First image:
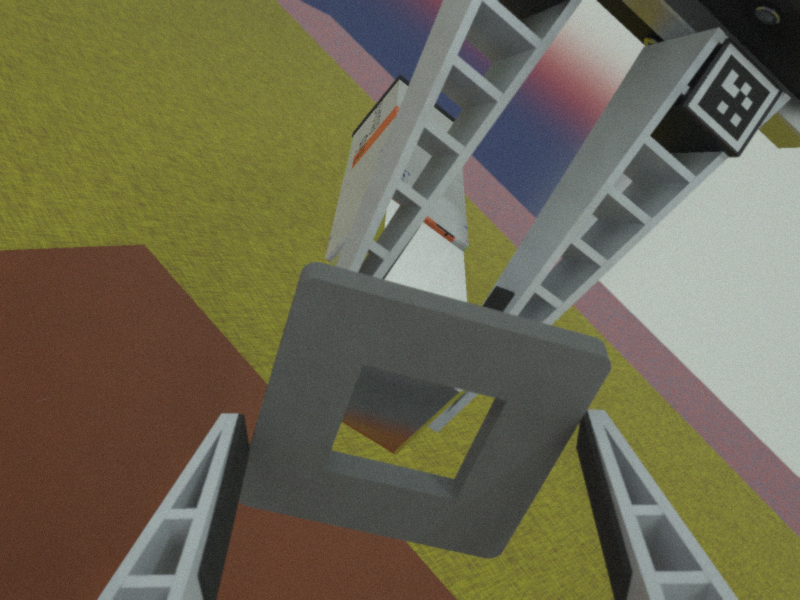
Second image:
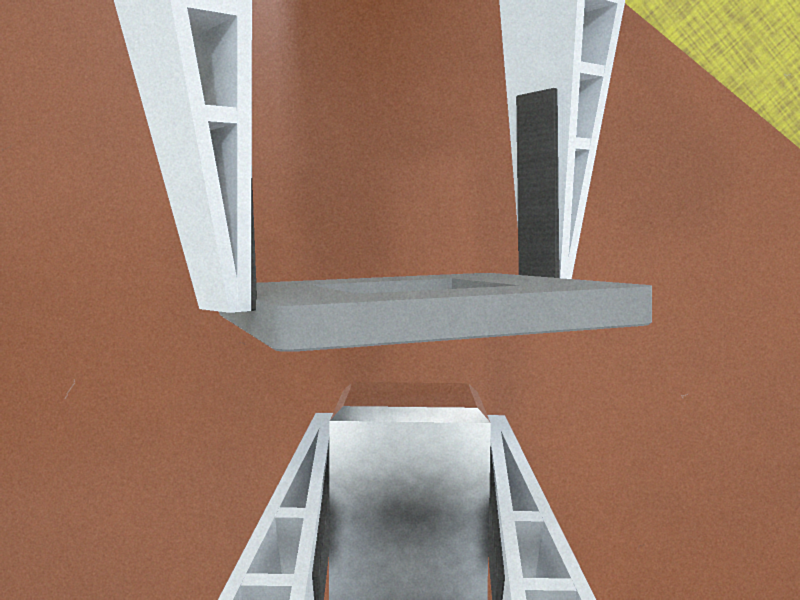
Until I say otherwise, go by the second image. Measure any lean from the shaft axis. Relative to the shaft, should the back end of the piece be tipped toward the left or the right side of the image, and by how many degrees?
Toward the right side, 2.0 degrees

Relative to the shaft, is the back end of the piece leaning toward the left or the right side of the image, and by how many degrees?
Toward the left side, 2.0 degrees

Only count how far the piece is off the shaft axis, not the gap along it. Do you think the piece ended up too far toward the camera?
Yes

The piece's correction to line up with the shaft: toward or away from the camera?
Away

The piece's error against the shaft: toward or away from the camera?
Toward
